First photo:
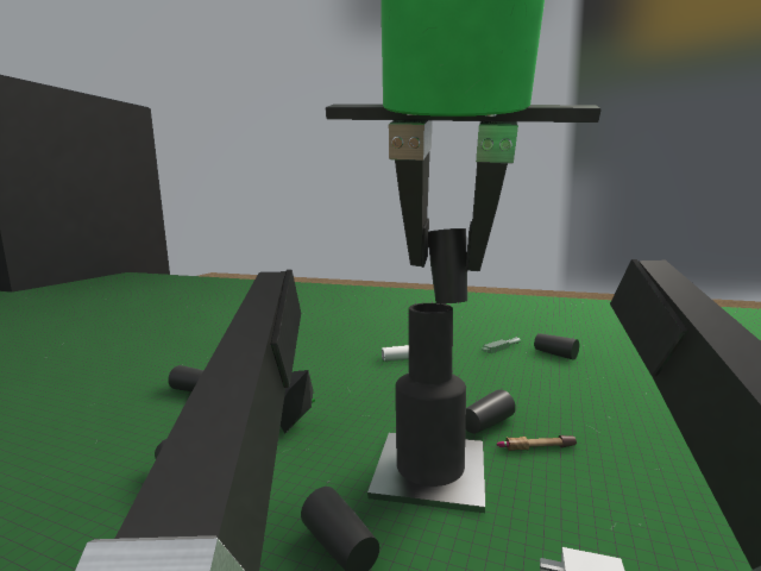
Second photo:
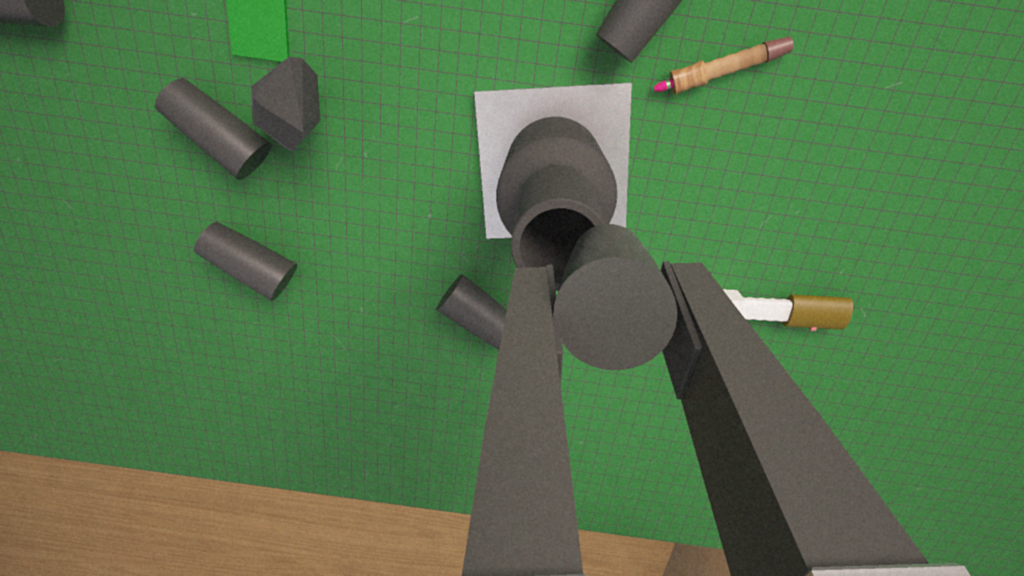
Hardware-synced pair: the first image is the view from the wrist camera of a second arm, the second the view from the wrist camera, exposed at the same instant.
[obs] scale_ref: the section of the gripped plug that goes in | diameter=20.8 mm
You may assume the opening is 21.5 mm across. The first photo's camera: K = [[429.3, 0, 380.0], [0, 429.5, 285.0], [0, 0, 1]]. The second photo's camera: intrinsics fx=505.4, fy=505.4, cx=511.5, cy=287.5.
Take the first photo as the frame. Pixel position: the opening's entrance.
[430, 307]
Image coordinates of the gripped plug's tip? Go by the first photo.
[451, 301]
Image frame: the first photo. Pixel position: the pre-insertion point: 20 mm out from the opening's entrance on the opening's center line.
[430, 274]
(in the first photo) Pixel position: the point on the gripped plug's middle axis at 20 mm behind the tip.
[449, 267]
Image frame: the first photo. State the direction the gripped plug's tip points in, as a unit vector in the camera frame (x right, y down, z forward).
[0.08, 1.00, 0.05]
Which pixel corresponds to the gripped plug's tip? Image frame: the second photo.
[608, 258]
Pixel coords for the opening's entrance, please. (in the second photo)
[559, 247]
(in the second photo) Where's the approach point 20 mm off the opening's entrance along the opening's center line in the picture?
[562, 277]
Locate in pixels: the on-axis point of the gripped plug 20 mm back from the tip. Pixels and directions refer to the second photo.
[610, 281]
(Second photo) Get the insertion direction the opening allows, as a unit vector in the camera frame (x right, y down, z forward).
[0.06, -0.43, 0.90]
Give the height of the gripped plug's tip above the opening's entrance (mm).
4.3
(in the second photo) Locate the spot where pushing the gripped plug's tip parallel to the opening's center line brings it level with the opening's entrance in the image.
[606, 252]
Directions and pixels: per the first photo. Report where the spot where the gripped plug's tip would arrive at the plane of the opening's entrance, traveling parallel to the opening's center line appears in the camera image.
[451, 309]
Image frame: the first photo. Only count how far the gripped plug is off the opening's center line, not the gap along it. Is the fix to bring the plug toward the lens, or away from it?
Away from the lens, 2.8 mm.
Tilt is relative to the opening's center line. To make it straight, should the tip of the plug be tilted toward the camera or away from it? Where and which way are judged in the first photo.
The tip should be tilted 8° away from the camera.
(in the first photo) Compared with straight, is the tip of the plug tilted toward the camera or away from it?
The tip is tilted 8° toward the camera.
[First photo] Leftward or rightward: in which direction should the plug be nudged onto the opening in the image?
Leftward
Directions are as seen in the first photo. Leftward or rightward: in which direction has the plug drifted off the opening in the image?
Rightward
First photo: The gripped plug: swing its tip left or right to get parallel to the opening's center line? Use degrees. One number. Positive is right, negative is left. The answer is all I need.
-4
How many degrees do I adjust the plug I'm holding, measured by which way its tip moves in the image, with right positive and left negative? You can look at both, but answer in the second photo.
-4°
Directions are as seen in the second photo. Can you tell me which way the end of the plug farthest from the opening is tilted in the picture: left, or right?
Left
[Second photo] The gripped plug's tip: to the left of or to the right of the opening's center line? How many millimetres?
11.7 mm right
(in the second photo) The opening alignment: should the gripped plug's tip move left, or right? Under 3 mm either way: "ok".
Left
